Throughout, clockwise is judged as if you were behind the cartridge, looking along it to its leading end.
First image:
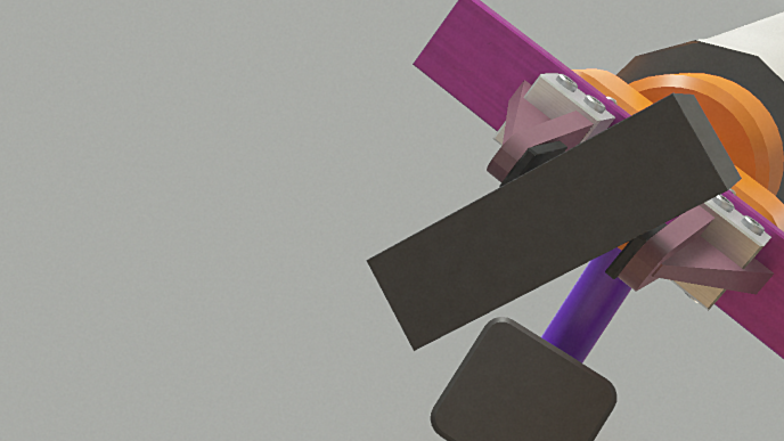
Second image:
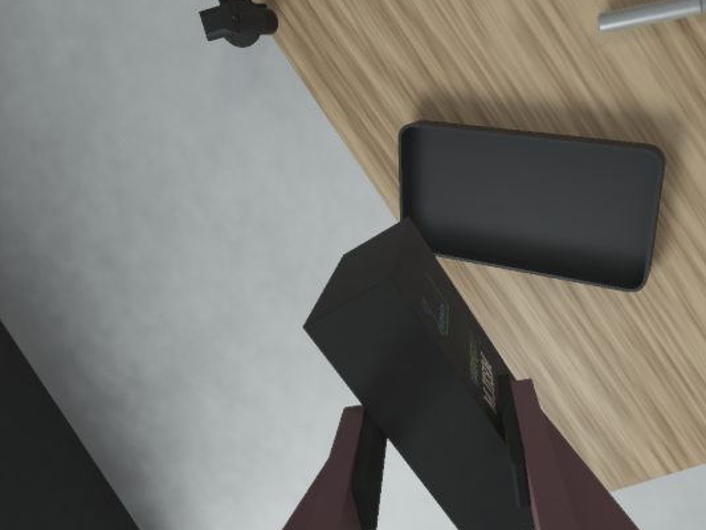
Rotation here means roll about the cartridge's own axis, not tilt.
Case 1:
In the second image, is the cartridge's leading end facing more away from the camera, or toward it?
away

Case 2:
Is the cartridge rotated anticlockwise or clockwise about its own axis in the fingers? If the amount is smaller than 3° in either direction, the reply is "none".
anticlockwise

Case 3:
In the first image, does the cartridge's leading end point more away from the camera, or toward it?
toward
